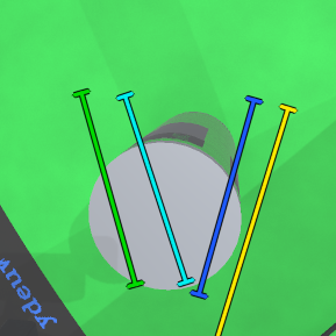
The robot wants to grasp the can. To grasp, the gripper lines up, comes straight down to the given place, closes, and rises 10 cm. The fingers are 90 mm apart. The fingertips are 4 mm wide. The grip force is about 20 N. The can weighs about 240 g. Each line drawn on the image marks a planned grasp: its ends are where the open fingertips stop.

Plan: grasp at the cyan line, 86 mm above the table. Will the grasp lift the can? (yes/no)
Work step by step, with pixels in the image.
Open fingertips: [125, 95] and [185, 282]
Way in: clear.
The fingers overlap it by 48 mm from their tips.
Width at the pads: 50 mm
Once gripped, the pads press on it about 15° from head-on.
Weight: about 240 g
Center of mass: [182, 177], 11 mm horizontally from the middle of where it's gripped
The pads can hold that.
Answer: yes
